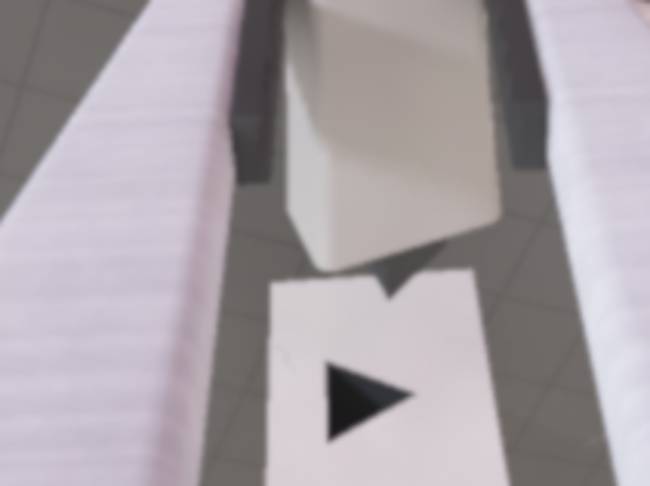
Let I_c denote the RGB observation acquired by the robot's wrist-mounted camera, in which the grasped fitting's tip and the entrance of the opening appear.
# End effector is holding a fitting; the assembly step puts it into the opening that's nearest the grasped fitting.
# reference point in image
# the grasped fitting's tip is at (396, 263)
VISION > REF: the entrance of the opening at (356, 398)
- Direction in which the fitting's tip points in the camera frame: [0.03, 0.88, 0.48]
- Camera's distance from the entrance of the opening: 12.2 cm
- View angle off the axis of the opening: 41.7°
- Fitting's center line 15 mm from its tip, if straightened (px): (391, 130)
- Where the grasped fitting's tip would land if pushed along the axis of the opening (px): (398, 332)
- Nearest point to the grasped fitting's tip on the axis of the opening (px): (352, 327)
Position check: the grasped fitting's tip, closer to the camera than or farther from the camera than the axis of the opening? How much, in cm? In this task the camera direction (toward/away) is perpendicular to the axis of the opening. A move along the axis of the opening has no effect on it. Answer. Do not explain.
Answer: 0.75 cm farther
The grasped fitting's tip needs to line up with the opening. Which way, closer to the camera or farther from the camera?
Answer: Closer
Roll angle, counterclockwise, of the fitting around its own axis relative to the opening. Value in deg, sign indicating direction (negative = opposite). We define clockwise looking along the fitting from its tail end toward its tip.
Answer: 18.0
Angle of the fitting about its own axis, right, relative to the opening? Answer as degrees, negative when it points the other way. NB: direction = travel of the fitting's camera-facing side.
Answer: 18.0
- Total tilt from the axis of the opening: 0.7°
